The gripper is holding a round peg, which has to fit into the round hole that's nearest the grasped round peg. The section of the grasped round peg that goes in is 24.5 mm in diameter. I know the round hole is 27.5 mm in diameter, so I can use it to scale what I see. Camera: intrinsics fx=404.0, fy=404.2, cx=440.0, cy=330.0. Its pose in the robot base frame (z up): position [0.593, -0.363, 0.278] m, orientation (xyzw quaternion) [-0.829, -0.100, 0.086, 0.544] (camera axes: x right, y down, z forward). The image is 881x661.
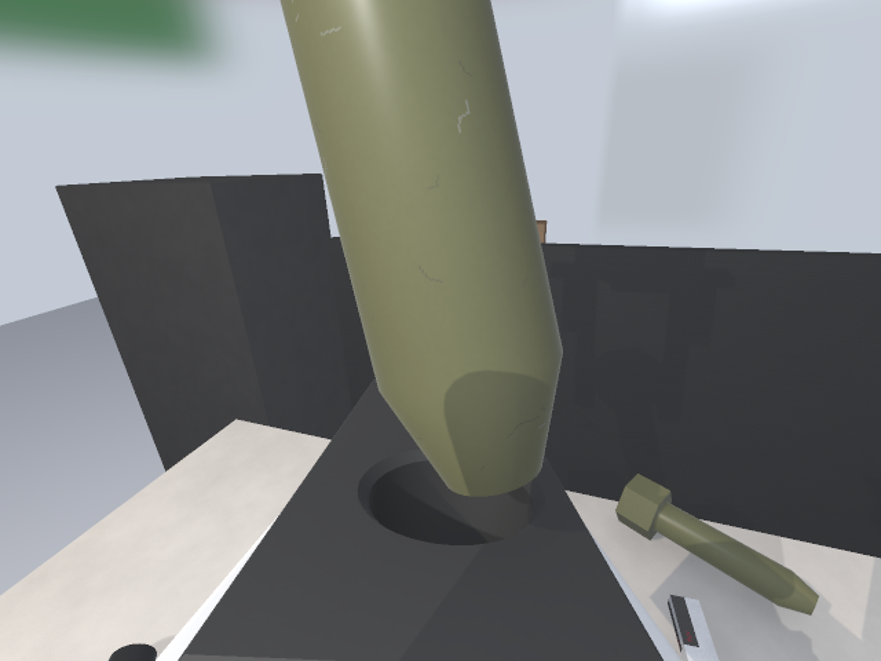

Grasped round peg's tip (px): (492, 469)
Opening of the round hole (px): (450, 485)
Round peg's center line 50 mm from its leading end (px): (406, 94)
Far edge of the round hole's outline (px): (455, 451)
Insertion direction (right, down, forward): [-0.04, 0.99, 0.12]
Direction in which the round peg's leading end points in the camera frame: [0.23, 0.97, 0.09]
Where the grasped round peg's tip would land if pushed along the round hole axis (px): (489, 531)
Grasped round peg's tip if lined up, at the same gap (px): (453, 434)
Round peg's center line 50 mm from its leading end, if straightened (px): (516, 78)
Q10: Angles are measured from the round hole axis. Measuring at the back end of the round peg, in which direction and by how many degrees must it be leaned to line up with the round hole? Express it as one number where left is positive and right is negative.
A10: -16°
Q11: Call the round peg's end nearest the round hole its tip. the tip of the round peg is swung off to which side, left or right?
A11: right
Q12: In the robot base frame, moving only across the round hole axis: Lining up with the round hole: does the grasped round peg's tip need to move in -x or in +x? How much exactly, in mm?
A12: -x, 8 mm
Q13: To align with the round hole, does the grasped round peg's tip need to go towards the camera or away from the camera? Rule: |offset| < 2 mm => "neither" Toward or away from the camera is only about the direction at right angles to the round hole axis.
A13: Away
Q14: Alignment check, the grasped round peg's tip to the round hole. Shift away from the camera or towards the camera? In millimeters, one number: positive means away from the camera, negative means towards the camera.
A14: 12
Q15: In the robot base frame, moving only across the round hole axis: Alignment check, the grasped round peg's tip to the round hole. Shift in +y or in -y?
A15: +y
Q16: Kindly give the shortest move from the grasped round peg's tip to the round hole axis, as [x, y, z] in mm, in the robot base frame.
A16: [-8.0, 10.0, -3.0]
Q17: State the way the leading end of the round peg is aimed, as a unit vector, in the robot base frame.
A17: [0.27, -0.24, -0.94]
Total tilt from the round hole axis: 16°
